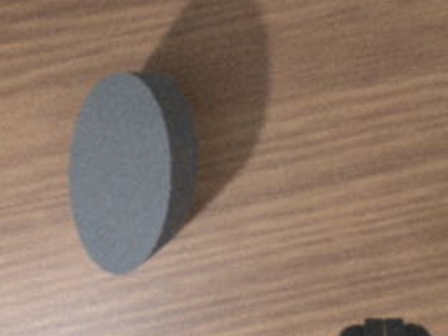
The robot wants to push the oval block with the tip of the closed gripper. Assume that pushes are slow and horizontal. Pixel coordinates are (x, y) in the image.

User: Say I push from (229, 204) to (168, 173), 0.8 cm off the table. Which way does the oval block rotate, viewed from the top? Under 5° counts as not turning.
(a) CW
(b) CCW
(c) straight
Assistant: c
